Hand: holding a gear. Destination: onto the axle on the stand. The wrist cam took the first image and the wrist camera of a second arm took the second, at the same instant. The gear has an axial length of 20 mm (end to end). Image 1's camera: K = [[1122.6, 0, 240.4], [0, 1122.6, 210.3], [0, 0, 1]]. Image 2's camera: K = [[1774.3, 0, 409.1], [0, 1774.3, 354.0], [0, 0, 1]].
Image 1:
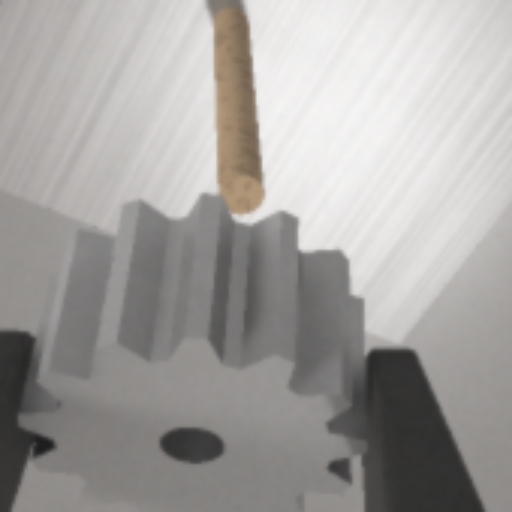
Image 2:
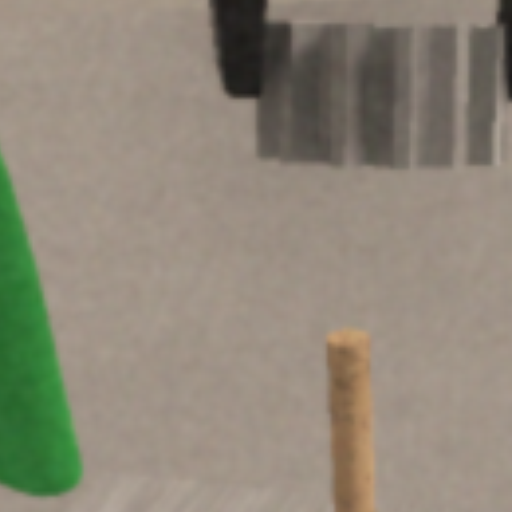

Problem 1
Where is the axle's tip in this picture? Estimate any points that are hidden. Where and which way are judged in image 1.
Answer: (241, 195)
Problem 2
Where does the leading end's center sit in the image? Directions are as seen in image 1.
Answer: (206, 304)
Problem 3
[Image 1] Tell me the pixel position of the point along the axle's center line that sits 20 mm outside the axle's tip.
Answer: (246, 280)
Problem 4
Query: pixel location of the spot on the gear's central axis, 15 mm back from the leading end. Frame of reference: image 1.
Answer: (195, 408)
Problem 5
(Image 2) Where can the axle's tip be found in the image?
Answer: (347, 337)
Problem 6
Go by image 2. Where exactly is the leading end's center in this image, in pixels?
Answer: (380, 157)
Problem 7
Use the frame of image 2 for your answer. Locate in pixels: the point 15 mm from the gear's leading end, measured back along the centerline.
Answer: (382, 56)
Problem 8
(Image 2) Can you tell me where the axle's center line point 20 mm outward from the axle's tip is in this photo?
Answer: (343, 217)
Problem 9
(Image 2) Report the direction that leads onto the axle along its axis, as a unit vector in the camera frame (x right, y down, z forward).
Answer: [0.02, 0.92, 0.39]
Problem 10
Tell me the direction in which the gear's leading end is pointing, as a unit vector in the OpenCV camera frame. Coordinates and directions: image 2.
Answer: [-0.02, 0.98, 0.19]
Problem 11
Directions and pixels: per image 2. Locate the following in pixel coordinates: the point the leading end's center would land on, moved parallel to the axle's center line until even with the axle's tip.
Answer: (386, 345)
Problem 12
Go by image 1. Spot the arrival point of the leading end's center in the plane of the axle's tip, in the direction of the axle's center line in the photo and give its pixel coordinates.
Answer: (204, 168)
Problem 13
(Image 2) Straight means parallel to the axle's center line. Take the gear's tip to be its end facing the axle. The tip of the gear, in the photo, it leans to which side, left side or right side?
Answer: left
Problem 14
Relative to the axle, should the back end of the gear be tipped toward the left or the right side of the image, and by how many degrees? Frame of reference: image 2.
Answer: Toward the left side, 3 degrees
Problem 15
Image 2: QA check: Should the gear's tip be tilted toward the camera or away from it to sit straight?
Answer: The tip should be tilted 12° away from the camera.
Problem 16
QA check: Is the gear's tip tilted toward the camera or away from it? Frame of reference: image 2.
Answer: The tip is tilted 12° toward the camera.
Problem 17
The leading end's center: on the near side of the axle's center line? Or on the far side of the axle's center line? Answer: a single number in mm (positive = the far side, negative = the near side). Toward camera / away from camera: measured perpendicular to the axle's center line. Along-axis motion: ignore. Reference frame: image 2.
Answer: -3.7
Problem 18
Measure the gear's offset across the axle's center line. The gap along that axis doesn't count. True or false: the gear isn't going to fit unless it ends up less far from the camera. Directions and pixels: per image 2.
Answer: False
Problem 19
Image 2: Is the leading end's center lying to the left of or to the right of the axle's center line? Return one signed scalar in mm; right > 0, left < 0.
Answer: 6.0
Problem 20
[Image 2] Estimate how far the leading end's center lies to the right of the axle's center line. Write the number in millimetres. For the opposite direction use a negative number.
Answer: 6.0
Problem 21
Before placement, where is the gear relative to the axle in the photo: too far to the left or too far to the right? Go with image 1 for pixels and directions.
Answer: It's too far to the left.
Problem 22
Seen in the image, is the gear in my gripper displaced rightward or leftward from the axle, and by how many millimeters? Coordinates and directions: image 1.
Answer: Leftward, 5.1 mm
